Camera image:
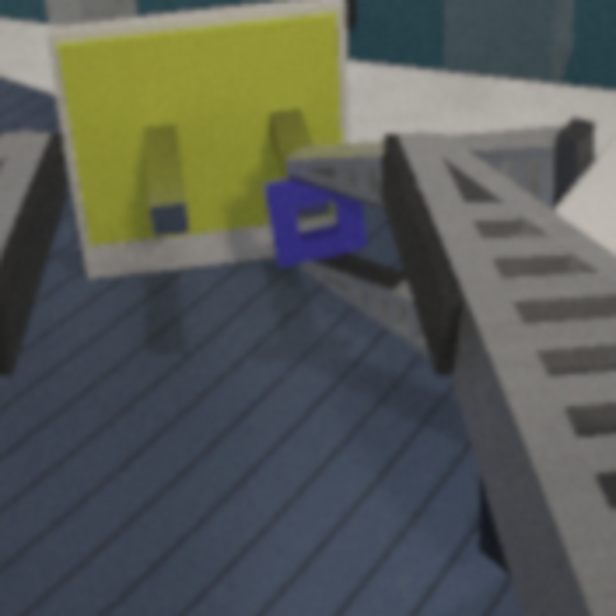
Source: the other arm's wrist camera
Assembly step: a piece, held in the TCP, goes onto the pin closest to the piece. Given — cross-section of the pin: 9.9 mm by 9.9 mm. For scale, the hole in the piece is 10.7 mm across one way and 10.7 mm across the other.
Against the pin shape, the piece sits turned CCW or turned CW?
CCW
